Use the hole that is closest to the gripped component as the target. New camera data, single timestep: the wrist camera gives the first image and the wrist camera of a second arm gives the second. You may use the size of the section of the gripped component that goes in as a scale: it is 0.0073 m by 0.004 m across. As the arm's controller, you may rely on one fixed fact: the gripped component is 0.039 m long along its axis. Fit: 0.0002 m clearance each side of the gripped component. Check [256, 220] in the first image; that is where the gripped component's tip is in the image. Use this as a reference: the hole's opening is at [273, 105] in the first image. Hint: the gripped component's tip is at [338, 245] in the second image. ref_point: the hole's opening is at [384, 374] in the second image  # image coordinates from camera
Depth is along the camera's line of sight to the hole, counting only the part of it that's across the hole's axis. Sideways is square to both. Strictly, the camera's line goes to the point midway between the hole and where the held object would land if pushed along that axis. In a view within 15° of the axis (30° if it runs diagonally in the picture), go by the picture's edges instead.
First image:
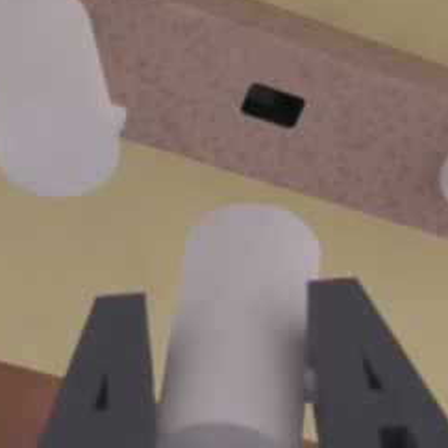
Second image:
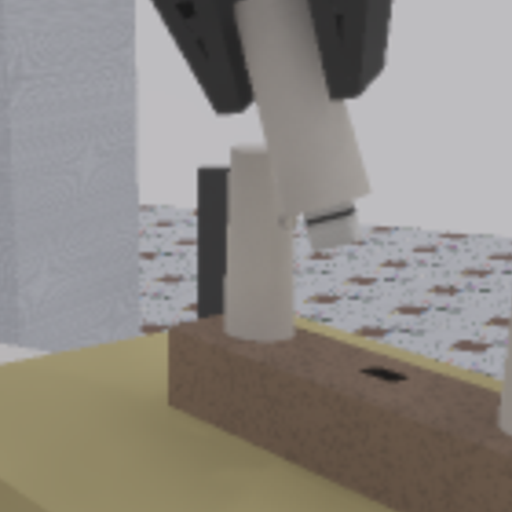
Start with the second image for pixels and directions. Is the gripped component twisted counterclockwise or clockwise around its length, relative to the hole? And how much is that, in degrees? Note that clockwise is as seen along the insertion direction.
counterclockwise, 26°
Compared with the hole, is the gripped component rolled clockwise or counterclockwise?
counterclockwise
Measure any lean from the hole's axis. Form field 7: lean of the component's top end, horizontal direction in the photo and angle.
Left, 17°
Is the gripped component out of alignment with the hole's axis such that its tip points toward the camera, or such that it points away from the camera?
toward
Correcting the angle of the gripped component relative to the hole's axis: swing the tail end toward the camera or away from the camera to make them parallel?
toward
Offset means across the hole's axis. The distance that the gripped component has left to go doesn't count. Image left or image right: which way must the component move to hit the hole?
Image right
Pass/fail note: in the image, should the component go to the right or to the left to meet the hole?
To the right
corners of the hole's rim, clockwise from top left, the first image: [252, 80], [308, 99], [293, 130], [237, 112]
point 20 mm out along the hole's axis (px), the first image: [318, 179]
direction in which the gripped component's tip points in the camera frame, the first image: [0.14, -0.35, 0.93]
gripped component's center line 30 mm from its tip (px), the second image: [286, 53]
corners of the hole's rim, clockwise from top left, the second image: [357, 370], [377, 366], [412, 377], [391, 382]
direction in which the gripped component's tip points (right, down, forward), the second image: [0.29, 0.94, 0.17]
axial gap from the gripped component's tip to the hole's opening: 20.7 mm
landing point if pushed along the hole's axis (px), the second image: [333, 374]
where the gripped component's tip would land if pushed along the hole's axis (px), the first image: [217, 139]
